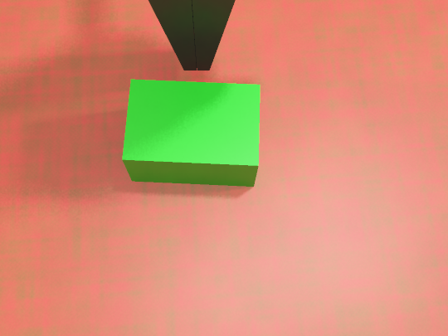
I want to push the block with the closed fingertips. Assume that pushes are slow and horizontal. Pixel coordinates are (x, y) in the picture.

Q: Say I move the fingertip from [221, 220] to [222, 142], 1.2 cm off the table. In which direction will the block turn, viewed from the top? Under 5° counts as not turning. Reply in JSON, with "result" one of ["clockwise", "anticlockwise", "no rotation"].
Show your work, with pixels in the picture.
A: In the picture, it goes mostly up.
The center of mass is at [194, 134].
The push's line passes right of the center of mass.
Pushing up, right of the center of mass, turns it counterclockwise.
Answer: {"result": "anticlockwise"}
